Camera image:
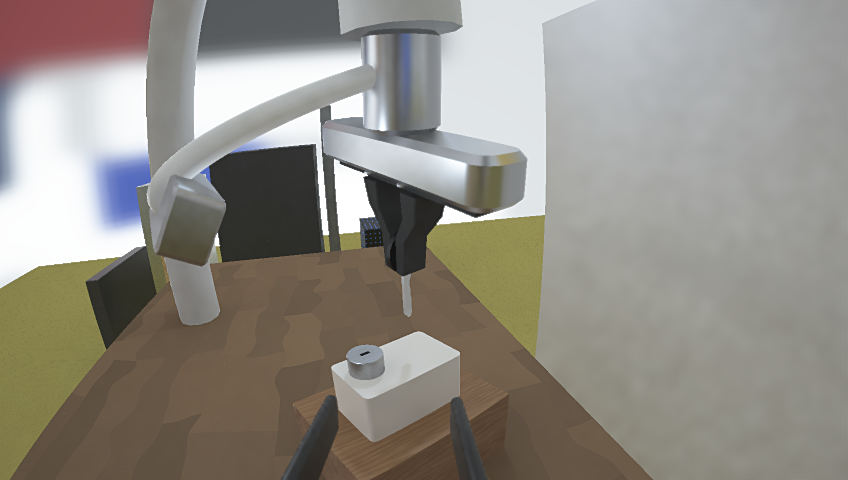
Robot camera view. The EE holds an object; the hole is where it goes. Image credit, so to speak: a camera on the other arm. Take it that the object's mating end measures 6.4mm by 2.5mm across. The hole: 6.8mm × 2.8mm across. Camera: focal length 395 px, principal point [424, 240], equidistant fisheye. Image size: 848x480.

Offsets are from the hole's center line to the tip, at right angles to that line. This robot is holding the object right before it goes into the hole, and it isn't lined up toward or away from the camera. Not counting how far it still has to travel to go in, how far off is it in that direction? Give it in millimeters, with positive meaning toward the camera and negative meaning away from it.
-21.6 mm

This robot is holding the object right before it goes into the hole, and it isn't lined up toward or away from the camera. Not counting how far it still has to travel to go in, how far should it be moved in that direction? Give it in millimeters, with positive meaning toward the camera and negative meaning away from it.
+21.6 mm

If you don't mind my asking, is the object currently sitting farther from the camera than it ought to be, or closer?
farther

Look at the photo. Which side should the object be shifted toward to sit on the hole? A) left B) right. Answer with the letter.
A

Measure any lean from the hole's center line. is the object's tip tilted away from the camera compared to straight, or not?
yes
